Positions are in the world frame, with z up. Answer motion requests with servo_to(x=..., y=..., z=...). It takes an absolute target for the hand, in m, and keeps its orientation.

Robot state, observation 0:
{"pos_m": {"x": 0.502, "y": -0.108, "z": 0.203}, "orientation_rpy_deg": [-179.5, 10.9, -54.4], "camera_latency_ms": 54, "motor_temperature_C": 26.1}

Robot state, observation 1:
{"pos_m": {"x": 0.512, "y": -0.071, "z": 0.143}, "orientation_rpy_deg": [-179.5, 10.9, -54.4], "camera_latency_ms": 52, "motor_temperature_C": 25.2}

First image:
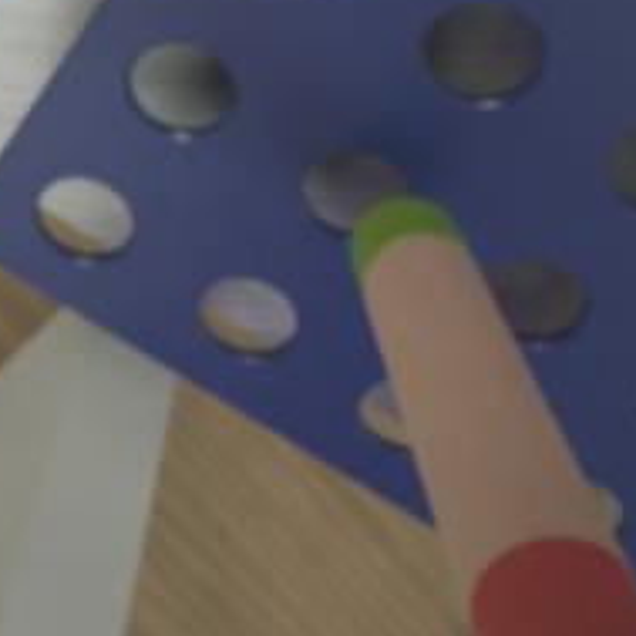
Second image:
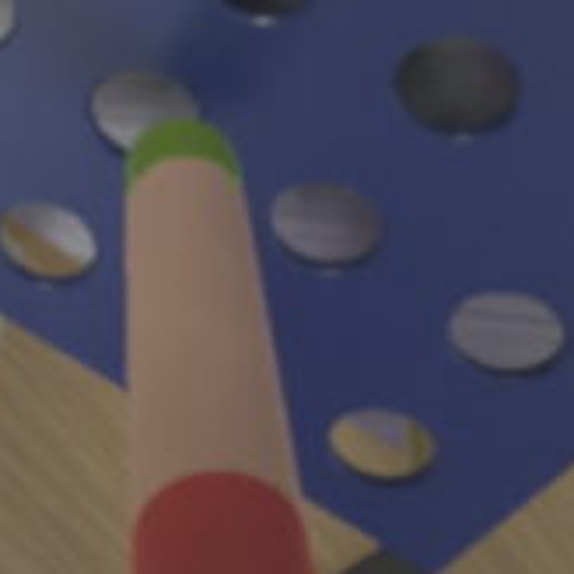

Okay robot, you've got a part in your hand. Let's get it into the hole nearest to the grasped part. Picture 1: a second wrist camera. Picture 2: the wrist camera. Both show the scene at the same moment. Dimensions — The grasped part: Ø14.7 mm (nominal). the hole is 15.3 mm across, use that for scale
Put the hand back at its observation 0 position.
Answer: servo_to(x=0.502, y=-0.108, z=0.203)
